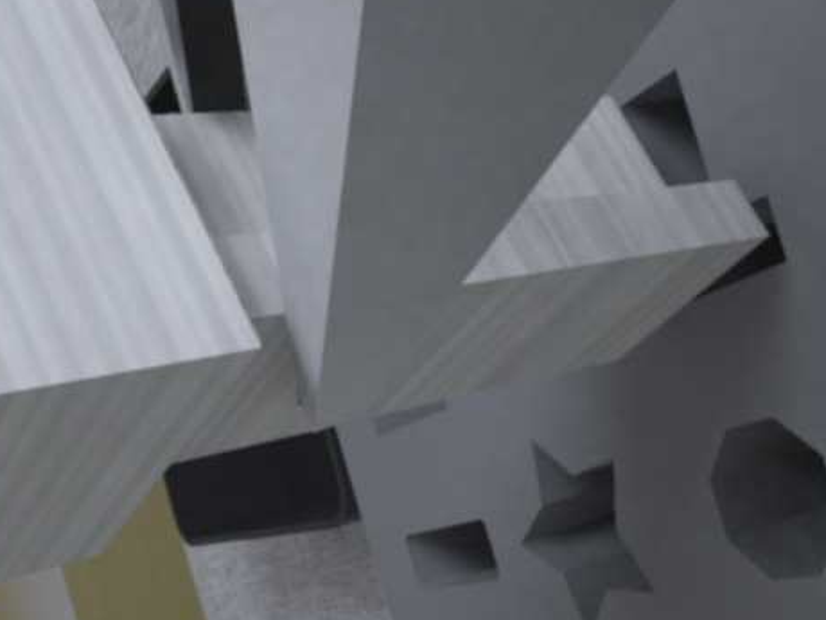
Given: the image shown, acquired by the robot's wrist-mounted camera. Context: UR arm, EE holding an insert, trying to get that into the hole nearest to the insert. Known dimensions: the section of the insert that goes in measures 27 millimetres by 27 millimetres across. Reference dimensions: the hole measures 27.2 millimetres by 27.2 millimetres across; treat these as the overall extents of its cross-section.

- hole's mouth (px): (678, 190)
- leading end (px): (638, 211)
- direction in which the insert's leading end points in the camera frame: [0.79, -0.20, 0.59]
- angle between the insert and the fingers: 61°
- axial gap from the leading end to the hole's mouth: 6 mm
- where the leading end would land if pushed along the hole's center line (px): (674, 204)
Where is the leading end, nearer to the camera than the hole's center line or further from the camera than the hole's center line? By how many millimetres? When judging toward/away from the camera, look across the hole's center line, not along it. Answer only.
1 mm further
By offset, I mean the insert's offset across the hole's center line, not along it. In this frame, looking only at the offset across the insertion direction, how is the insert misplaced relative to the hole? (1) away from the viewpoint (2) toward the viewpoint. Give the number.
1
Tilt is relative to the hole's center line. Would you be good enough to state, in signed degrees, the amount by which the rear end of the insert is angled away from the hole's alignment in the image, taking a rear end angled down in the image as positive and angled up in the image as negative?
-3°
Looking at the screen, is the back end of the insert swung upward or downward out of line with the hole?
upward
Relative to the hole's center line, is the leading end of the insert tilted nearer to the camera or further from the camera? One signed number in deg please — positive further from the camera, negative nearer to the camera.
11
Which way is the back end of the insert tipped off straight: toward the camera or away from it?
The back end is tipped toward the camera.
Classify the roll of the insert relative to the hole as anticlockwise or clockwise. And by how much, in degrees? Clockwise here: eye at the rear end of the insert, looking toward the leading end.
16° anticlockwise
